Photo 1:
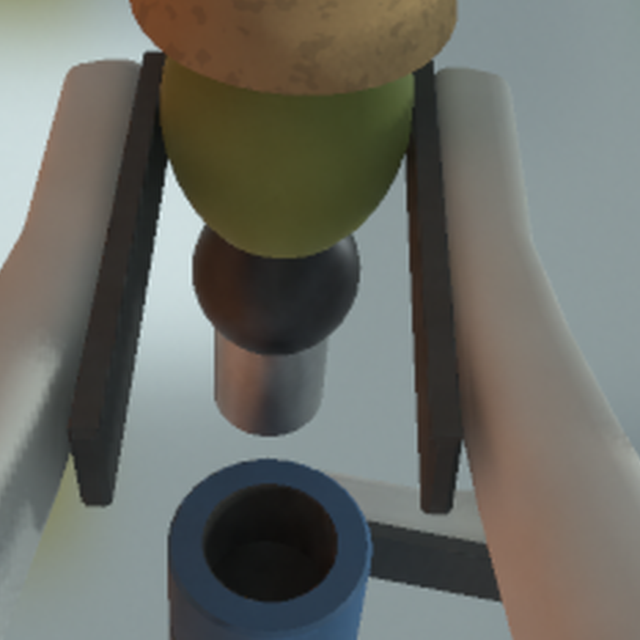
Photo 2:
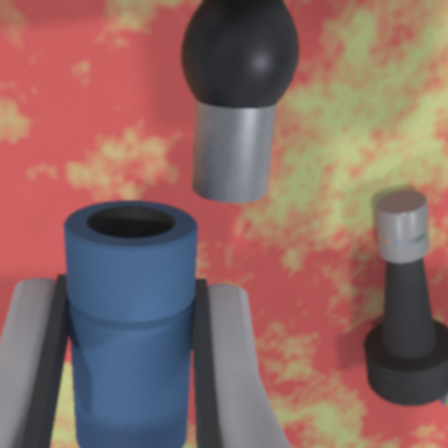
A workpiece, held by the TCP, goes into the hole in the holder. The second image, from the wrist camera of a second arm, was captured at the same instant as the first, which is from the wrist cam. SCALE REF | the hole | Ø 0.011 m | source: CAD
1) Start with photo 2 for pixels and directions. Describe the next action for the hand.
Move the workpiece 12 mm to the left and 2 mm nearer to the camera. Then push it straight in.
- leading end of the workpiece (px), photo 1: (267, 394)
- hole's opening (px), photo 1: (270, 540)
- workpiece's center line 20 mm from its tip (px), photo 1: (278, 233)
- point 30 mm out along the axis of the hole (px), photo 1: (289, 297)
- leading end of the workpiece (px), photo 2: (229, 190)
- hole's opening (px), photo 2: (131, 221)
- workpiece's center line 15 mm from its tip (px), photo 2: (238, 63)
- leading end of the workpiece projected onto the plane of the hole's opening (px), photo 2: (226, 219)
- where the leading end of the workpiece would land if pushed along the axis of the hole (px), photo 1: (266, 421)
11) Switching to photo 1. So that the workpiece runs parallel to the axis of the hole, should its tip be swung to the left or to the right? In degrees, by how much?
0 degrees
